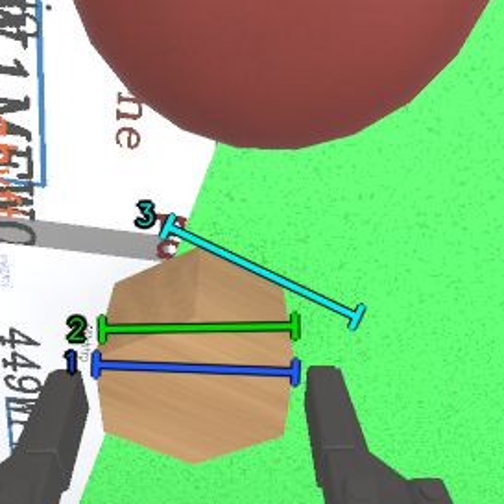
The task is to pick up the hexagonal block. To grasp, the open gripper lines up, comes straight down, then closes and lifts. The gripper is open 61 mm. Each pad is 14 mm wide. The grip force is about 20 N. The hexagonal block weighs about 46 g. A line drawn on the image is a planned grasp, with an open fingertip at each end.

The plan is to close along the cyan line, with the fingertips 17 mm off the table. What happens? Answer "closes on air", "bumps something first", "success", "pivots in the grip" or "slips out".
closes on air
